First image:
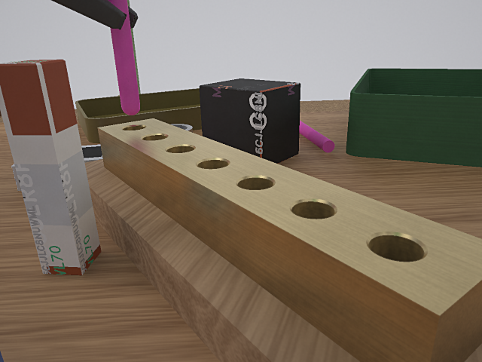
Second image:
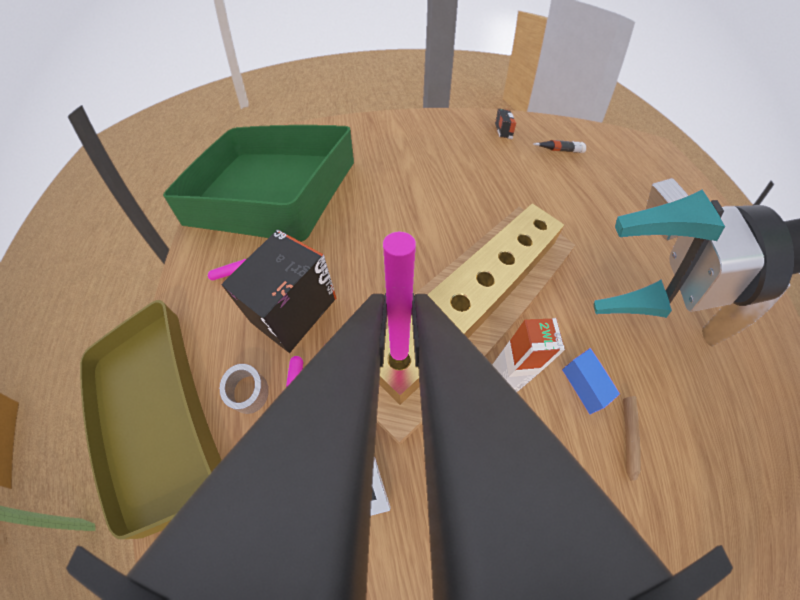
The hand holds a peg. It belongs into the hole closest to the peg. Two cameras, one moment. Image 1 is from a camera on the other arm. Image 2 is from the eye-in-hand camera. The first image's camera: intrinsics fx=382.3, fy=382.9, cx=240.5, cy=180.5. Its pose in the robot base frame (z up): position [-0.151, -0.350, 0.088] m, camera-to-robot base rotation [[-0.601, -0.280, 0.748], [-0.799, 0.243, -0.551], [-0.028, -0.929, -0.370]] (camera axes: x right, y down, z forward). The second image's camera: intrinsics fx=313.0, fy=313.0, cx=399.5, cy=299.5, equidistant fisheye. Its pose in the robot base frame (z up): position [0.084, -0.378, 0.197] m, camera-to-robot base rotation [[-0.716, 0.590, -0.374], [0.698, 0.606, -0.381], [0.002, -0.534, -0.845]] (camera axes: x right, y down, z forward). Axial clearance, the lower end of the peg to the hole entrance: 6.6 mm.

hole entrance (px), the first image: [133, 127]
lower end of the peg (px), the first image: [132, 115]
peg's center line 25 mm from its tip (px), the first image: [125, 65]
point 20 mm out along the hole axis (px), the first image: [128, 88]
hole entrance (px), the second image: [399, 359]
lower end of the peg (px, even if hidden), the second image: [399, 354]
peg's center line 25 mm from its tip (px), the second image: [399, 332]
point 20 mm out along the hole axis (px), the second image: [399, 343]
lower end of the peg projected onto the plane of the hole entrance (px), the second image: [399, 359]
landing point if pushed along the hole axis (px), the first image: [133, 127]
